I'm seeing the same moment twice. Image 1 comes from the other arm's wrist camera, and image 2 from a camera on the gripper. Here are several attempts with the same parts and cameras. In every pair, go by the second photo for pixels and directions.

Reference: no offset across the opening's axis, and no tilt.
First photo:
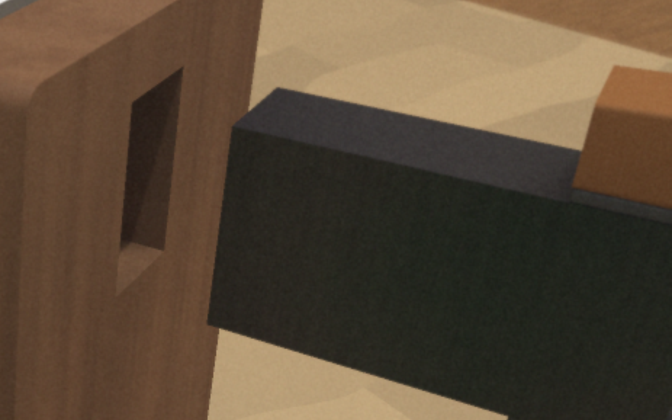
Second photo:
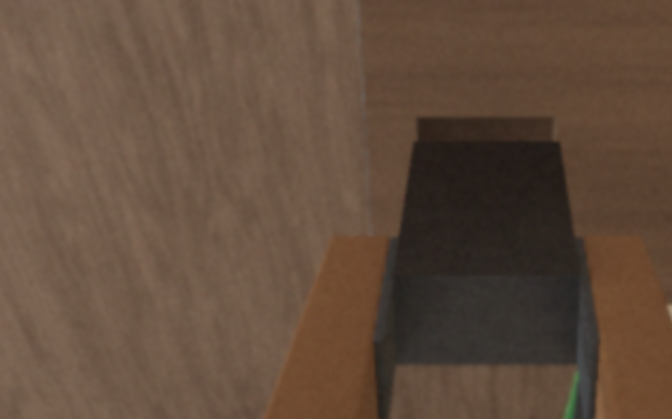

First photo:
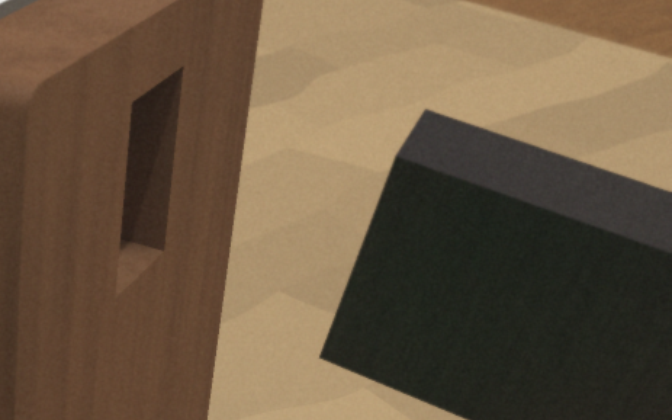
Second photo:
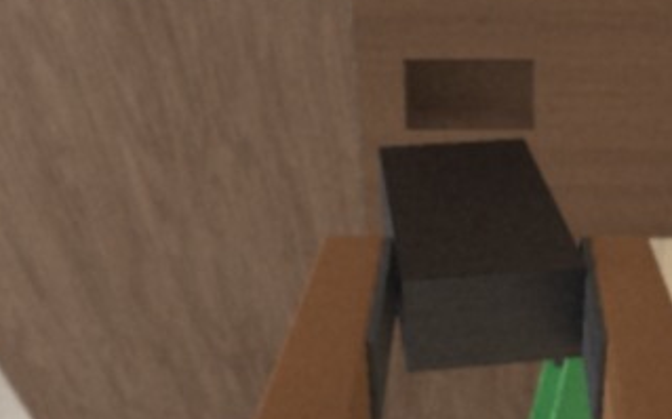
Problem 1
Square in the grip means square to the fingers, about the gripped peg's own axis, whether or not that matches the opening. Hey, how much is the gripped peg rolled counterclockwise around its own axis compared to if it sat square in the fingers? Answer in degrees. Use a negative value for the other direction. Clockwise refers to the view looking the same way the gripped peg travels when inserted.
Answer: 0
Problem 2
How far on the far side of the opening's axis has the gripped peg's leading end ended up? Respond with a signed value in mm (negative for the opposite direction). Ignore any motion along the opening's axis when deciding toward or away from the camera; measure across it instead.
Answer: +4.4
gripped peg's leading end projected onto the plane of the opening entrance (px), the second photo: x=456, y=116
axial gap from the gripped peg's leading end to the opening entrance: 27.0 mm

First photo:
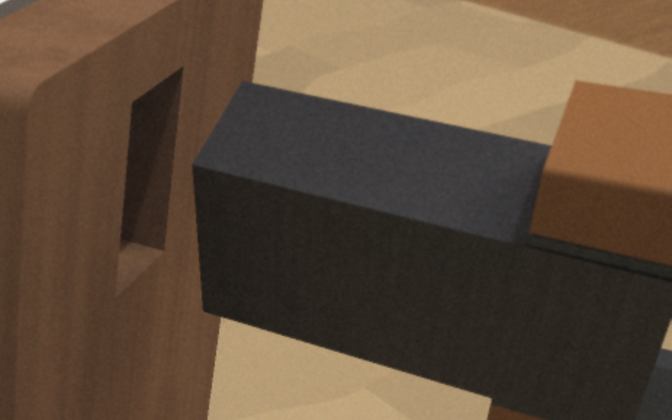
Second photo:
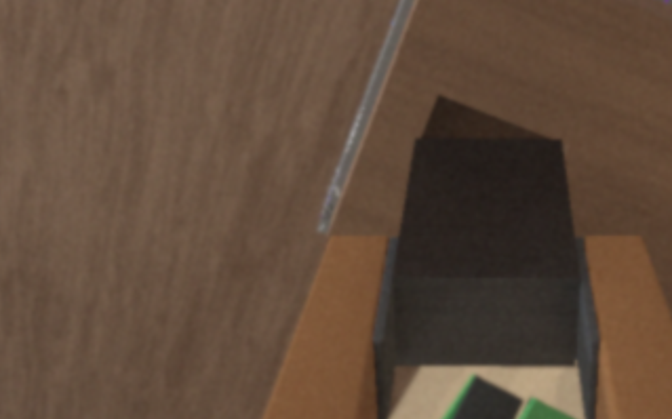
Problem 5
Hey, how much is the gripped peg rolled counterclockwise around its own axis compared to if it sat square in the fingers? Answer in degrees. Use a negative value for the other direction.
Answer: 0
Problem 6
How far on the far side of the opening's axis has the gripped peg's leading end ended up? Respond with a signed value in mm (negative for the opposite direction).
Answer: 0.0
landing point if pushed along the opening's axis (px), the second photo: x=488, y=155
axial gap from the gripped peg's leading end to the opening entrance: 9.1 mm
